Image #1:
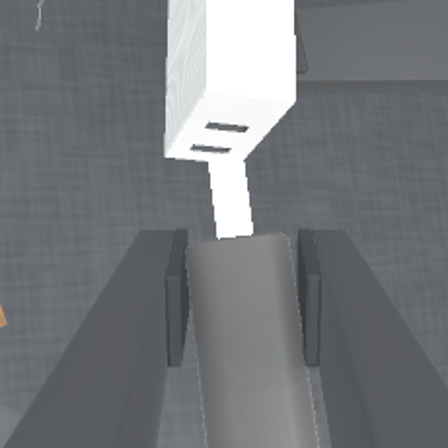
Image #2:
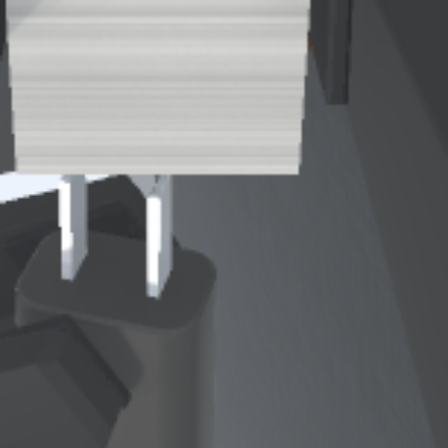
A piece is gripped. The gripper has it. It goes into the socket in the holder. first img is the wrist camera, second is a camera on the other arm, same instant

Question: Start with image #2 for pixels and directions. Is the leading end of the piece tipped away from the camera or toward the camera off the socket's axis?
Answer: away
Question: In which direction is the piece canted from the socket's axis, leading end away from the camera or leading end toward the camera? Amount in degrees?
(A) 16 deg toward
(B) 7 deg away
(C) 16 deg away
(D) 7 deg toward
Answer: B
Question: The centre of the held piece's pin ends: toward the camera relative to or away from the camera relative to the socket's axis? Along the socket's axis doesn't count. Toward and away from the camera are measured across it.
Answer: away
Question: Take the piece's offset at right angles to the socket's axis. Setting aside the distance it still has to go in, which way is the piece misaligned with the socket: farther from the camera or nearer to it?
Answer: Farther
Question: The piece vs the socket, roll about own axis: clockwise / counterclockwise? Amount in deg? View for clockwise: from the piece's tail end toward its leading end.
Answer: 17 deg counterclockwise
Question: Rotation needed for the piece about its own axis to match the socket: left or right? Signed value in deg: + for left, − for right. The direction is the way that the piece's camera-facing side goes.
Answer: -17
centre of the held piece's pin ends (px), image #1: (225, 164)
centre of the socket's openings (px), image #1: (218, 138)
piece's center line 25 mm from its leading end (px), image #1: (242, 294)
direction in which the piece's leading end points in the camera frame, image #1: [-0.12, -0.96, 0.26]
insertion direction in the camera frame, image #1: [0.00, -0.95, 0.30]
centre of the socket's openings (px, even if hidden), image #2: (188, 130)
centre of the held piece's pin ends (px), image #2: (115, 175)
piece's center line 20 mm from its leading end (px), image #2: (117, 293)
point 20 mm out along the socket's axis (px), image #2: (186, 241)
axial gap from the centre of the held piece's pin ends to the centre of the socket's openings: 8.9 mm
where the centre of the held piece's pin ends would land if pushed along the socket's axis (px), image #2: (115, 124)
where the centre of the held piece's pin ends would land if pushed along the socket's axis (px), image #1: (225, 120)
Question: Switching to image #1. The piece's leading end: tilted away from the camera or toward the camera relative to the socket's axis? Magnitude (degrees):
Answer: 2 deg toward
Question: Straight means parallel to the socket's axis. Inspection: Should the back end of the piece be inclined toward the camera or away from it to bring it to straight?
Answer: The back end should be inclined 2° toward the camera.
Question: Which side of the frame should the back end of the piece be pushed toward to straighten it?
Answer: Left
